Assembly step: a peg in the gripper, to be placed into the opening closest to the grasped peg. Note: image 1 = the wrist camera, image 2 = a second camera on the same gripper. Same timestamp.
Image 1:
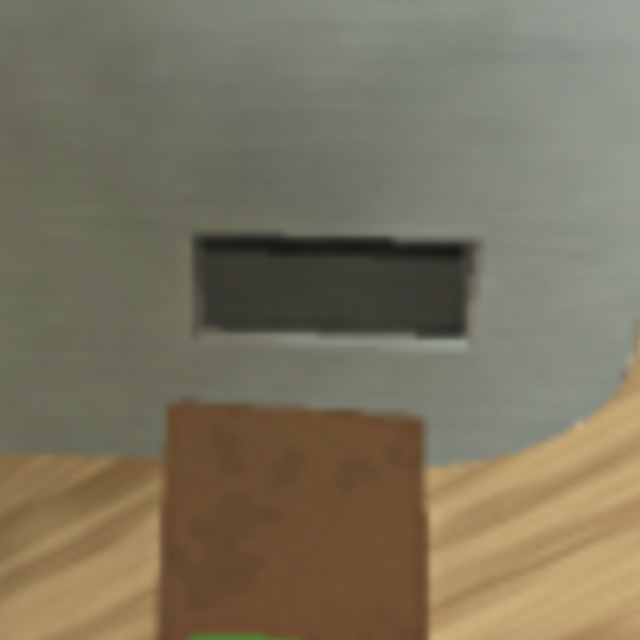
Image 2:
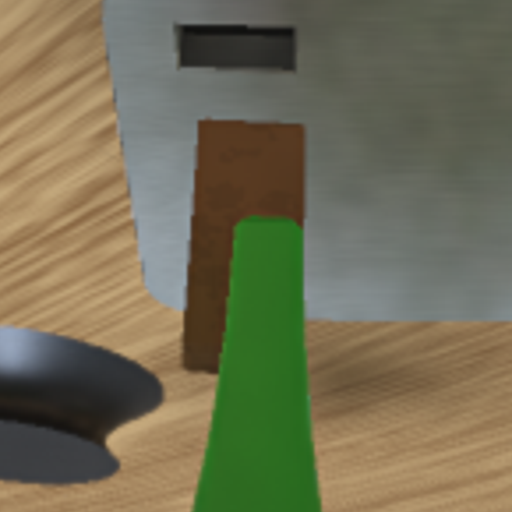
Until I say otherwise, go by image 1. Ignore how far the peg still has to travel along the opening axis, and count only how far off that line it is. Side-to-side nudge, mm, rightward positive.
2.0 mm

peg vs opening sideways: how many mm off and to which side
2.0 mm, left

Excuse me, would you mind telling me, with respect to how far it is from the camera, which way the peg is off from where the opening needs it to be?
Too near the camera

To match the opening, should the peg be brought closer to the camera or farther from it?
Farther
